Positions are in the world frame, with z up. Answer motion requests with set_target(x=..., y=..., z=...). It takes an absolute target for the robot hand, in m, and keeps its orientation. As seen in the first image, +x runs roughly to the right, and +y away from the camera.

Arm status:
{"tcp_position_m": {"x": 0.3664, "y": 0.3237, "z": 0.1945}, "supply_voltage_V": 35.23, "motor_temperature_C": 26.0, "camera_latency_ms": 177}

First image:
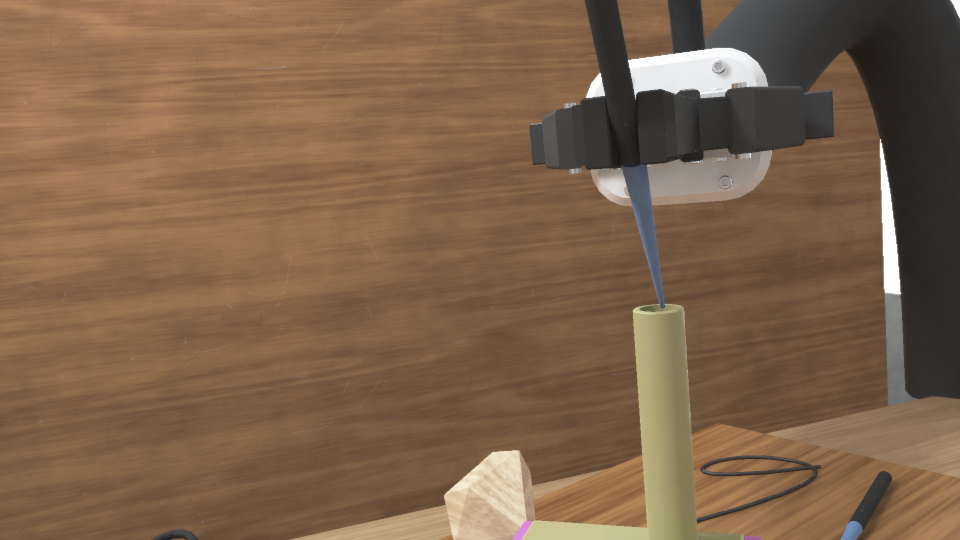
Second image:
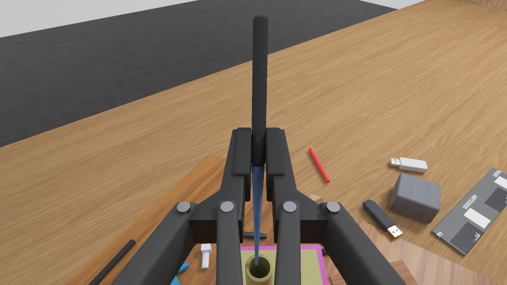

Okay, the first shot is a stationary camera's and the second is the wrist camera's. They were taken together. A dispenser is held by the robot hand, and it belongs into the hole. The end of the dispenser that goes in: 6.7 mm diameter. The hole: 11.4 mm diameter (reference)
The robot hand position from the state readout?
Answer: {"x": 0.3664, "y": 0.3237, "z": 0.1945}
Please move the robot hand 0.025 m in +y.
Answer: set_target(x=0.3664, y=0.3487, z=0.1945)
